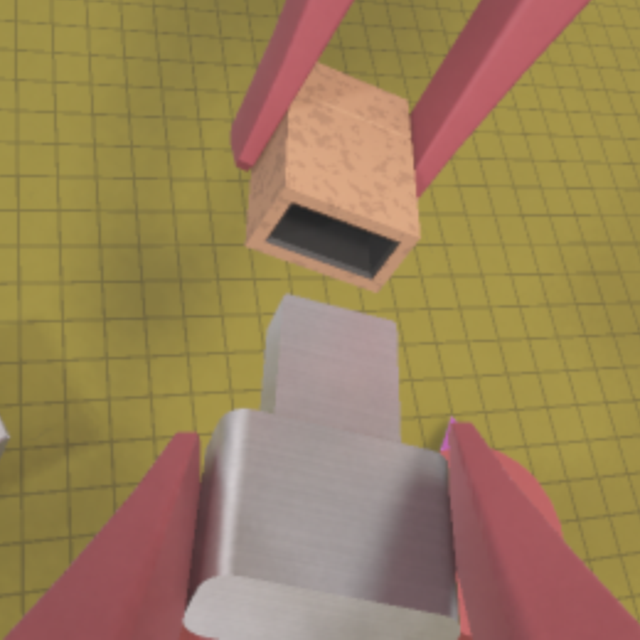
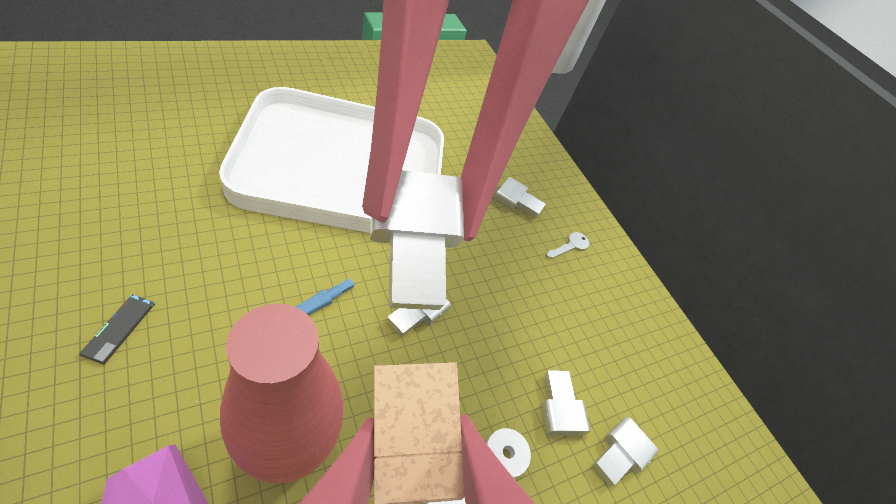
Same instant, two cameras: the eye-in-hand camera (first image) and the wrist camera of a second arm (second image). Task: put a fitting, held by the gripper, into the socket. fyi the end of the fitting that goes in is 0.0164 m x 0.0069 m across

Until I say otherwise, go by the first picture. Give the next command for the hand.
Turn the fitting 8° clockwise, as seen from its rear end. Move the fitting 1.9 mm away from the viewer. Then slide it straight in.

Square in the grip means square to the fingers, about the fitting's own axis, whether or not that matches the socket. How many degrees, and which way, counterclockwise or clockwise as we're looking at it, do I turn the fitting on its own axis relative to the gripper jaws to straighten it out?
21 degrees counterclockwise

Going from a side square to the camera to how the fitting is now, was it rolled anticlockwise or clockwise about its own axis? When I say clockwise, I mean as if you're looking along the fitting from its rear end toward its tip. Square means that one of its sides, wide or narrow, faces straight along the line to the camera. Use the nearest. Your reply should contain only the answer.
clockwise

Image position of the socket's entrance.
x=333, y=242

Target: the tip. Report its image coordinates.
x=332, y=323

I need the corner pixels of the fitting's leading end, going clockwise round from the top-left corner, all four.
x=286, y=293, x=393, y=321, x=376, y=352, x=270, y=325

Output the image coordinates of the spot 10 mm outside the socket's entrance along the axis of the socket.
x=333, y=291

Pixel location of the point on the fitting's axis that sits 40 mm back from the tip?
x=324, y=601

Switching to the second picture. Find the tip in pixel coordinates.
x=417, y=306

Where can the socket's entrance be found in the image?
x=414, y=367

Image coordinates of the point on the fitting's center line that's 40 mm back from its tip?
x=417, y=188

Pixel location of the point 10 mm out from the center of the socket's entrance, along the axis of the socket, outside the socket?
x=413, y=332

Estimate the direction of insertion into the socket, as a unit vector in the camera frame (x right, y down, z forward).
[0.06, 0.94, -0.35]

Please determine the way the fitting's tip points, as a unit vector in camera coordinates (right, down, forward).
[0.02, 0.94, -0.34]

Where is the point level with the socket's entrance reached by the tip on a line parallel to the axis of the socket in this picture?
x=418, y=366

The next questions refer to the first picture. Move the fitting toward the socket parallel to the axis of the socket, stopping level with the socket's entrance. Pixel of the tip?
x=331, y=232
